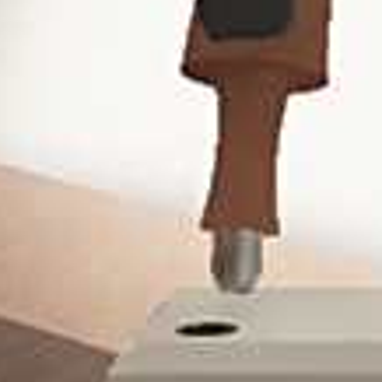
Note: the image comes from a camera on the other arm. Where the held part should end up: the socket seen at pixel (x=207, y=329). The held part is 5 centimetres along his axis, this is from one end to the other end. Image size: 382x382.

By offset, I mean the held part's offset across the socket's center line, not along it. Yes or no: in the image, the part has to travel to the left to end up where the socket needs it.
Yes

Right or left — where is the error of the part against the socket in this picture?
Right

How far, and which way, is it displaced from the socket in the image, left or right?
2.7 mm right

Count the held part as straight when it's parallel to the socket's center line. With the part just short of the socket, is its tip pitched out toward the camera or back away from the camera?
Out toward the camera

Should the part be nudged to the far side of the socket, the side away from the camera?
No

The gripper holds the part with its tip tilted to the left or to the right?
The tip is tilted to the left.

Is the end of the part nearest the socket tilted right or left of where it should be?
left
